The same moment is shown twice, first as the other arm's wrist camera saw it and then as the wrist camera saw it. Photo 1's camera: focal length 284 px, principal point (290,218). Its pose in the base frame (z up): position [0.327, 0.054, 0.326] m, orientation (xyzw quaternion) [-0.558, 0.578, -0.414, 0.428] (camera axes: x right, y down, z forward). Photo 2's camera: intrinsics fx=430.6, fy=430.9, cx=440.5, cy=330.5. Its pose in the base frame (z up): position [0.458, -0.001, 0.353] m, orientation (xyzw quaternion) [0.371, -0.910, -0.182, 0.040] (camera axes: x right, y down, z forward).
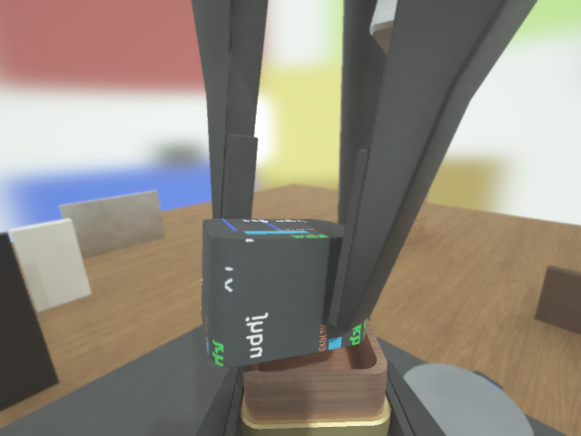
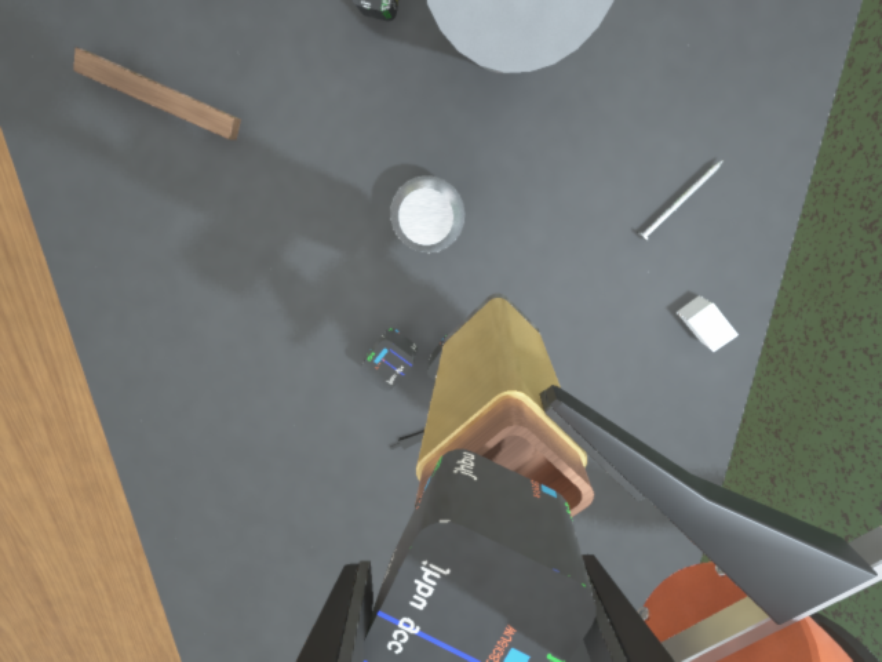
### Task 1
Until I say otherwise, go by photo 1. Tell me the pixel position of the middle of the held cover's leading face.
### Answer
(278,322)
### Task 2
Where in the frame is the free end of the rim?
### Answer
(311,336)
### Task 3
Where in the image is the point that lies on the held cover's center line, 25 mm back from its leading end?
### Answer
(282,237)
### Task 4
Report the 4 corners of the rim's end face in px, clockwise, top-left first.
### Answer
(253,309), (361,306), (392,373), (239,378)
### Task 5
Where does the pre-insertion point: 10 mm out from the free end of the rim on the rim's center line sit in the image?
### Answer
(310,306)
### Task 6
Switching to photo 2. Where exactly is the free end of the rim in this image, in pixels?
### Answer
(501,502)
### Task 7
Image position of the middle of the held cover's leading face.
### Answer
(476,539)
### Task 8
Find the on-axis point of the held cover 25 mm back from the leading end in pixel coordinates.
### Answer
(469,627)
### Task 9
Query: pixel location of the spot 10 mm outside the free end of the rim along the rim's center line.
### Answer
(504,533)
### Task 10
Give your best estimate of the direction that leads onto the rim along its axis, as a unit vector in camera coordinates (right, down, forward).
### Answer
[0.09, -0.33, 0.94]
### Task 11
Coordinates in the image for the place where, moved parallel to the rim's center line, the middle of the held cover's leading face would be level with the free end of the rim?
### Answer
(476,523)
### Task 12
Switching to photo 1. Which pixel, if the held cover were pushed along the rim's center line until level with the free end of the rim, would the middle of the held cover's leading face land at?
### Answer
(279,338)
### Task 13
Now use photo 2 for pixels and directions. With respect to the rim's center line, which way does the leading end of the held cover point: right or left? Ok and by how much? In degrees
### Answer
Right, 2°
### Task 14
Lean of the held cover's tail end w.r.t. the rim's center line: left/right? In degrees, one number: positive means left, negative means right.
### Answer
2
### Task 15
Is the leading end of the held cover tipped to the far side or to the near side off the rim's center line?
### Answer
Far side
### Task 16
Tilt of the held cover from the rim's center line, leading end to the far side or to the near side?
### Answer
Far side
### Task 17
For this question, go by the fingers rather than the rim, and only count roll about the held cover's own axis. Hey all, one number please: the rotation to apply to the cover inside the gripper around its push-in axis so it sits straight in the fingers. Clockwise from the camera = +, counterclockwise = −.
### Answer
-26°
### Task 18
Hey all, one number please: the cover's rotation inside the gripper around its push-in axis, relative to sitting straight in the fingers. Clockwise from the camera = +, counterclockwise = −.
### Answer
26°
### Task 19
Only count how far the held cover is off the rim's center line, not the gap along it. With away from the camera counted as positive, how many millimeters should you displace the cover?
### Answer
-6.8 mm
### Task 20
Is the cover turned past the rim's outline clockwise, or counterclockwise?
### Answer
counterclockwise
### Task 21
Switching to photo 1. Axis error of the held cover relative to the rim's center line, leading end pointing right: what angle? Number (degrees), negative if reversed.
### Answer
-5
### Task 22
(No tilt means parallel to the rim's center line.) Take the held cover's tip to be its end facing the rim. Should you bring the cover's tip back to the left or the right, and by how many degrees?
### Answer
The right, 5°
